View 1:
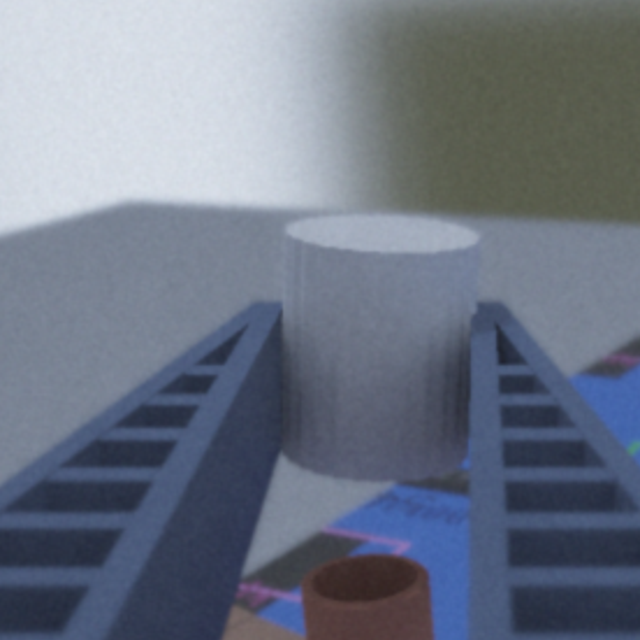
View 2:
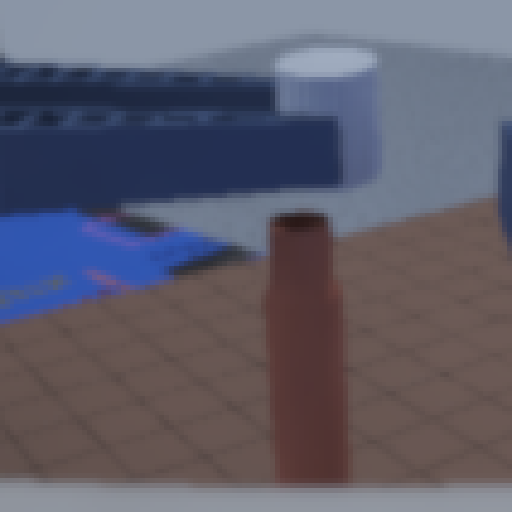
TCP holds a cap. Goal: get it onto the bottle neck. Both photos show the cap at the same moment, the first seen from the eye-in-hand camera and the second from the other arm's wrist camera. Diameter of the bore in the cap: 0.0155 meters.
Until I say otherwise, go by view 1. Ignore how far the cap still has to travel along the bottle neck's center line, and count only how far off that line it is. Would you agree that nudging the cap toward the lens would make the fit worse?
No

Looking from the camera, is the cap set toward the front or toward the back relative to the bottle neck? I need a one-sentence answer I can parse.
It is set toward the back.

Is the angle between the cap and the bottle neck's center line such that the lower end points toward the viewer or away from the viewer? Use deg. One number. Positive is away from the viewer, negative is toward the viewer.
0.0
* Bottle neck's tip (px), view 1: [364, 578]
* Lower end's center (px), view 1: [374, 449]
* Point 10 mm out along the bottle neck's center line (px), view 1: [357, 494]
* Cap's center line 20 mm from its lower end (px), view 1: [381, 277]
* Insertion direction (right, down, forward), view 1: [0.06, 0.95, 0.30]
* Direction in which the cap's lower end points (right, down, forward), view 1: [-0.06, 0.96, 0.29]
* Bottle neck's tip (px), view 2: [299, 220]
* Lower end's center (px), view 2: [332, 171]
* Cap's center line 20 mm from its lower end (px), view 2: [327, 84]
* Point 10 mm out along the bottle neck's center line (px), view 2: [297, 177]
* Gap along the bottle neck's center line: 12 mm
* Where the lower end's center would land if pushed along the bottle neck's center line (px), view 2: [335, 223]
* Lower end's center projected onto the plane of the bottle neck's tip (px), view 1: [382, 546]

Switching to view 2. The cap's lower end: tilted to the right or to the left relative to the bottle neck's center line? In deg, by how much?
Right, 0.9°

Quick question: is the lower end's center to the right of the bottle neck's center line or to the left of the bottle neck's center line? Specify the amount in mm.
Right, 8 mm

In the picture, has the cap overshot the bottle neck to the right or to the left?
It has overshot to the right.
